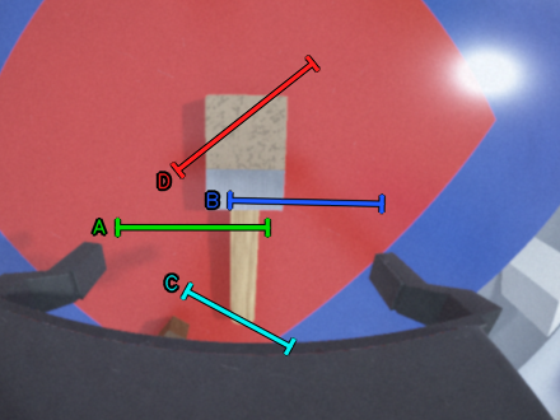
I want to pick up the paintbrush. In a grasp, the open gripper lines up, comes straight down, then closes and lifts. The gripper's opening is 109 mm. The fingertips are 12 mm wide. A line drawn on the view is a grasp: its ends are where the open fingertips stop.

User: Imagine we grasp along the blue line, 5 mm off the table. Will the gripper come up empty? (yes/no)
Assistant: yes
